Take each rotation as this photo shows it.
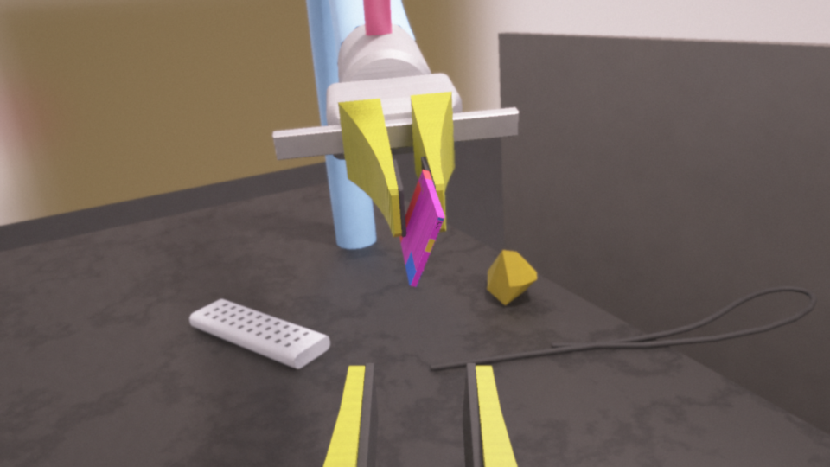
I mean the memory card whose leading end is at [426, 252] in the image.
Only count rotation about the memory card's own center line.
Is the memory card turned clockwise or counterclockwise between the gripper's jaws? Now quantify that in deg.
Clockwise, 23 degrees

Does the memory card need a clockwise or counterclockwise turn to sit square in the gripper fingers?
Counterclockwise
